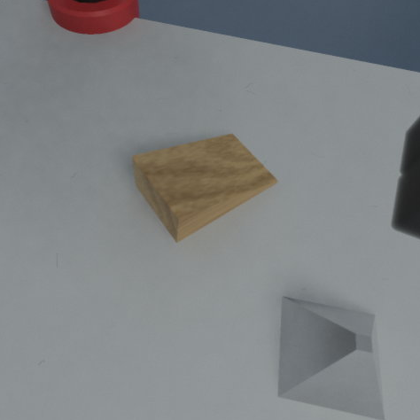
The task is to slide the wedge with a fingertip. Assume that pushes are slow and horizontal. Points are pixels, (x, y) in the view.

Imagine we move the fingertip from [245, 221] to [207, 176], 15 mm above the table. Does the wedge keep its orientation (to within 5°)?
No.
